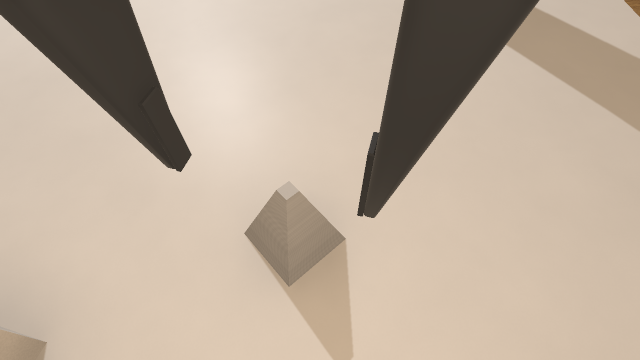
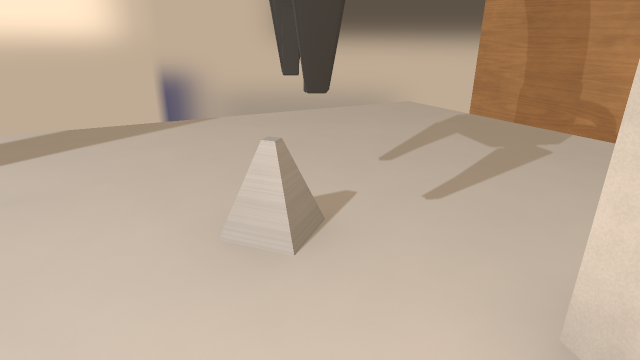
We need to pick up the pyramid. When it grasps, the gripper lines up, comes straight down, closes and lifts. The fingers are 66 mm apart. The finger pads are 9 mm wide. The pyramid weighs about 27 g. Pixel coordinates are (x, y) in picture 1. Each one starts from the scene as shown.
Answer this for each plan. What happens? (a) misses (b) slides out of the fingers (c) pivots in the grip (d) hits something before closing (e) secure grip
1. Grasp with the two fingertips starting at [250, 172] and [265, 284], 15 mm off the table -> b
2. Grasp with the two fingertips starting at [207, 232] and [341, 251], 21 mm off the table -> b
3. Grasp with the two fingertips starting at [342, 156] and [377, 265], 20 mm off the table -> a
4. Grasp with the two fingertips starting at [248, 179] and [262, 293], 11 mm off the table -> b
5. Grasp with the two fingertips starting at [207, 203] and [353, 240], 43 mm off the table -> a
